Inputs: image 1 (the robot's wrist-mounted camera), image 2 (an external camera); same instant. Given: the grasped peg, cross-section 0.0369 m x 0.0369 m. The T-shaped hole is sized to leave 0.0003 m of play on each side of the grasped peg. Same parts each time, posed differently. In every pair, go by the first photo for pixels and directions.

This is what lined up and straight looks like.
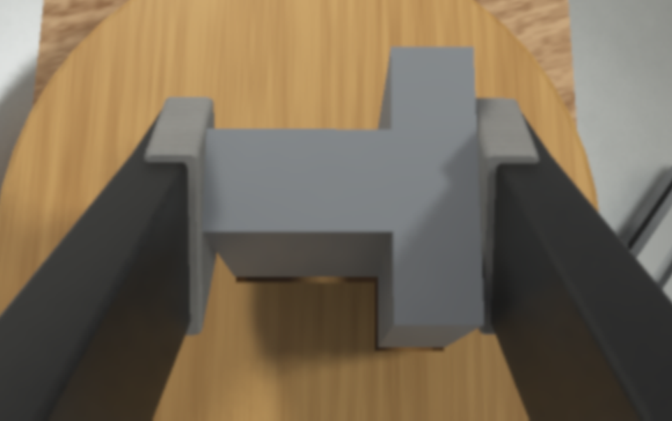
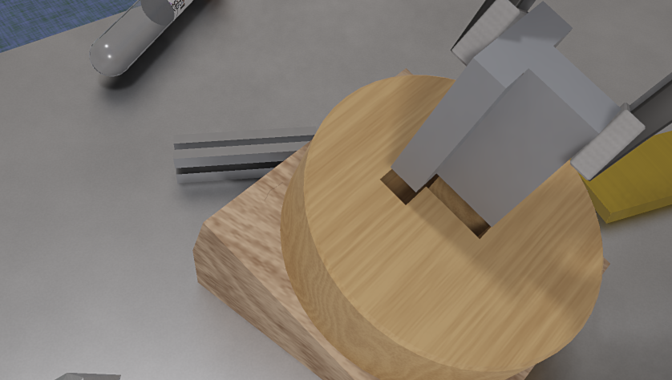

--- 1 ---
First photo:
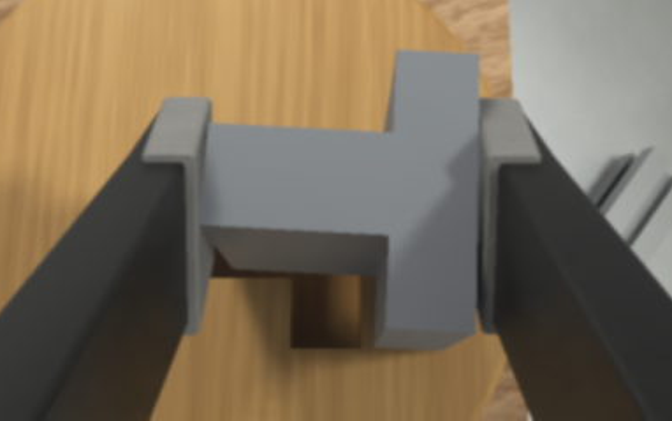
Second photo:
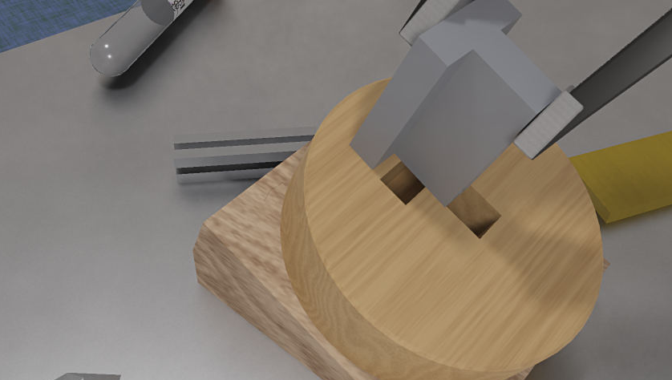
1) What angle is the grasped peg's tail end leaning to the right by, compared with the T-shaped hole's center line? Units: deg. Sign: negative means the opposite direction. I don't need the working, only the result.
0

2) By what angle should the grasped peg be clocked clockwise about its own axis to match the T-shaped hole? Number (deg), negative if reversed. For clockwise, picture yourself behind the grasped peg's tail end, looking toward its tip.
-3
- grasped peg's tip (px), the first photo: (340, 234)
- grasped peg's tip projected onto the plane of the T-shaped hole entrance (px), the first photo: (340, 234)

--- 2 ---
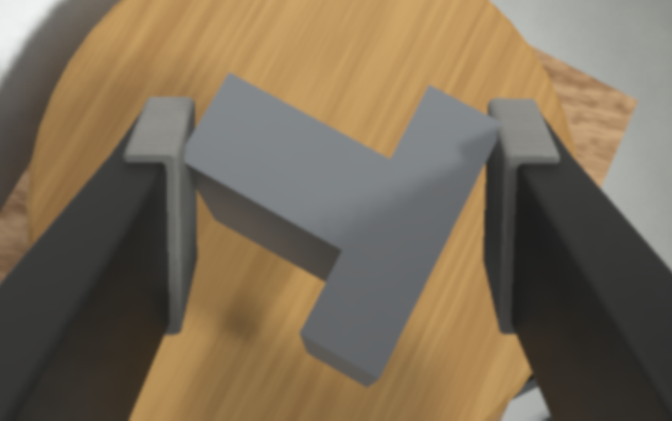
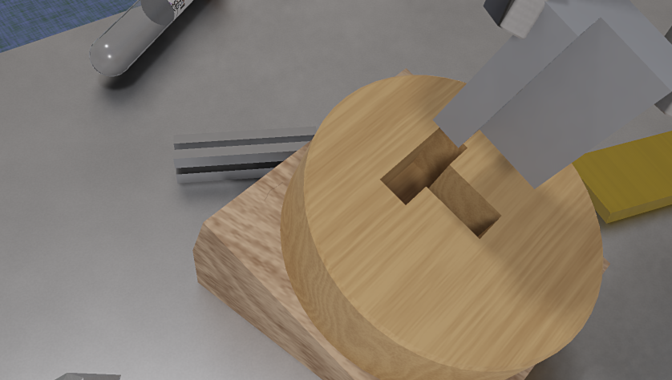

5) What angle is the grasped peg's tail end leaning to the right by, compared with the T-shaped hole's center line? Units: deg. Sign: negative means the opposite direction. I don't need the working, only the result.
-4

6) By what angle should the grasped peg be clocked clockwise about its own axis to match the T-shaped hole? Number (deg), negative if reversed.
-1
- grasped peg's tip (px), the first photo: (324, 236)
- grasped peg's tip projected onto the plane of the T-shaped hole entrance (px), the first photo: (316, 250)

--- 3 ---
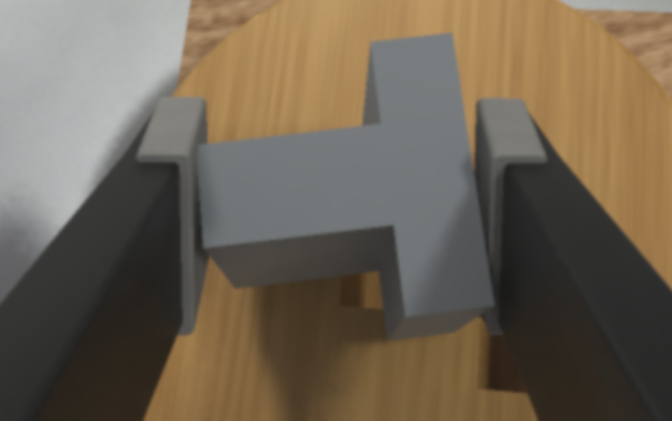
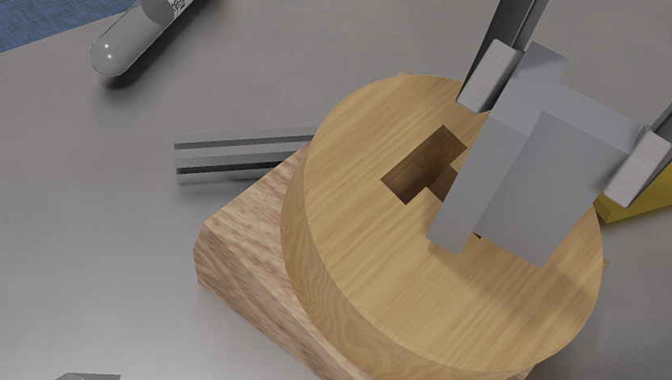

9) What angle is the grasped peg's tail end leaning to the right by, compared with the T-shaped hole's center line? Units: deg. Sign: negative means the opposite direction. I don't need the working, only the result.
10

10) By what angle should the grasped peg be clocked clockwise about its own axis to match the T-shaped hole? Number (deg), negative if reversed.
12
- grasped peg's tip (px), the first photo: (335, 236)
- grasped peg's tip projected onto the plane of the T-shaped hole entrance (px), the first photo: (342, 242)
